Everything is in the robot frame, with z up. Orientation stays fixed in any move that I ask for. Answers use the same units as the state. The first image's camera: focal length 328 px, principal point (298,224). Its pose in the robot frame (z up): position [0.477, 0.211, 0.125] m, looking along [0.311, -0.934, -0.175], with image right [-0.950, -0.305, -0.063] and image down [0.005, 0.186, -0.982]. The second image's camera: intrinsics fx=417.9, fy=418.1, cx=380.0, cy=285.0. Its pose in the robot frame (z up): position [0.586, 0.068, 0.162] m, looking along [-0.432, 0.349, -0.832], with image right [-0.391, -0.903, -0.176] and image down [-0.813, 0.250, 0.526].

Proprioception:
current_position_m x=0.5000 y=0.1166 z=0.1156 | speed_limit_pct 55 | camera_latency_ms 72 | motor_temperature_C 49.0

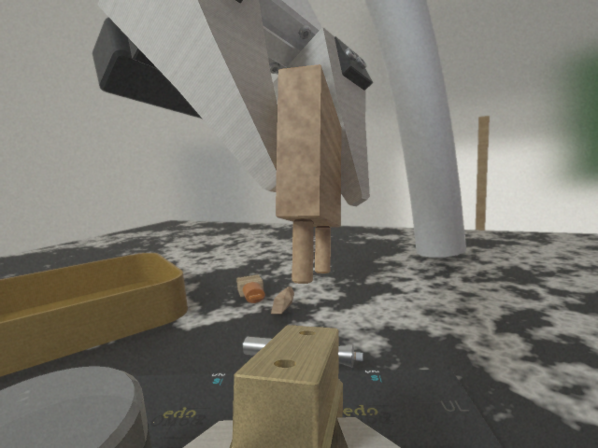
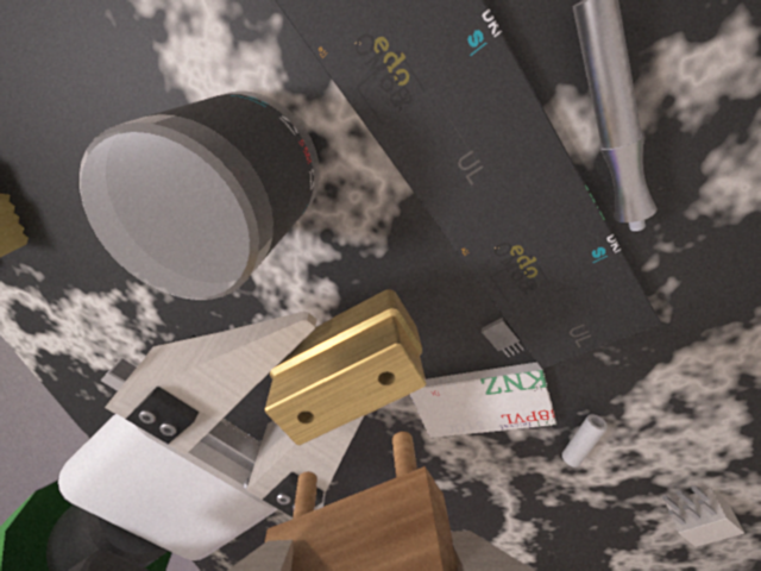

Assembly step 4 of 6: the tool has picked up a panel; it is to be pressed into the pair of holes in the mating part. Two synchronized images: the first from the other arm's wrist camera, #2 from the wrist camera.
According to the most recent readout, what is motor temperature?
49.0 C
